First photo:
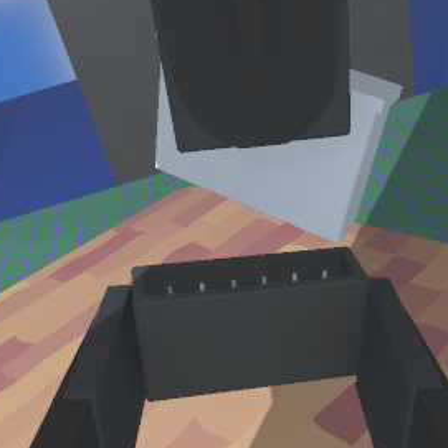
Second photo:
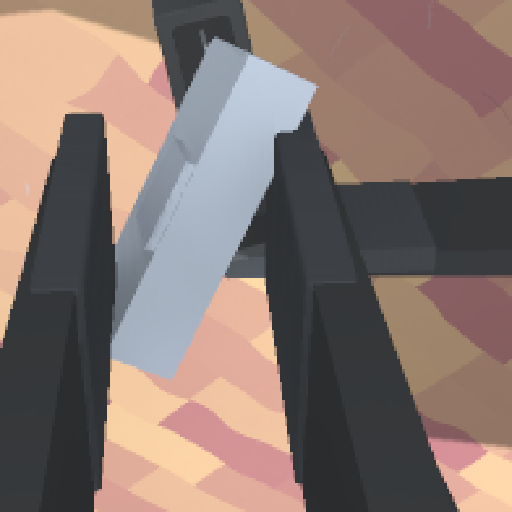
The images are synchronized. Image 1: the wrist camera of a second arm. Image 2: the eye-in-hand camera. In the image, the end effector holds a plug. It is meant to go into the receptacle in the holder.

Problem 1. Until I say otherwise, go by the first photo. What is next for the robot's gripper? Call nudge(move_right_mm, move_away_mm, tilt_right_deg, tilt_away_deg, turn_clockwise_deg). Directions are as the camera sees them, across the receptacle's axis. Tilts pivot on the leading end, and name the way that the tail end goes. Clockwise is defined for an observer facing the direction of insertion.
nudge(-0.5, -8.0, -9, 4, -39)

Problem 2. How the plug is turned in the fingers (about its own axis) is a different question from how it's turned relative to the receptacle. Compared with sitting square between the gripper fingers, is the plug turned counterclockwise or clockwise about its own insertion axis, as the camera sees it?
Clockwise

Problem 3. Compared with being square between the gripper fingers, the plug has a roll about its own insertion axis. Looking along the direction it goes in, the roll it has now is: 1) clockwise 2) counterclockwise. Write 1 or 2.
1
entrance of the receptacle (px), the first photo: [248, 272]
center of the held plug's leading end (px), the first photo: [251, 196]
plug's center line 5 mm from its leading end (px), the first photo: [255, 172]
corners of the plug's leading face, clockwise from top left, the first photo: [153, 168], [178, 154], [354, 225], [336, 245]
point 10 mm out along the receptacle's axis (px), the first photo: [248, 225]
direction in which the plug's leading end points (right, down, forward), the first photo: [-0.15, 0.75, 0.64]
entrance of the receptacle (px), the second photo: [227, 139]
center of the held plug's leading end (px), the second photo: [181, 170]
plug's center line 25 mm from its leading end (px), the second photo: [207, 222]
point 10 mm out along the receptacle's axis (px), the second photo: [234, 164]
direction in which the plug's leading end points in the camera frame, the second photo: [-0.14, -0.26, 0.95]
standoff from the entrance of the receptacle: 12.0 mm
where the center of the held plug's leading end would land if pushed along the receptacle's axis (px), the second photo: [176, 139]
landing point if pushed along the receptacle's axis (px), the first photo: [251, 251]
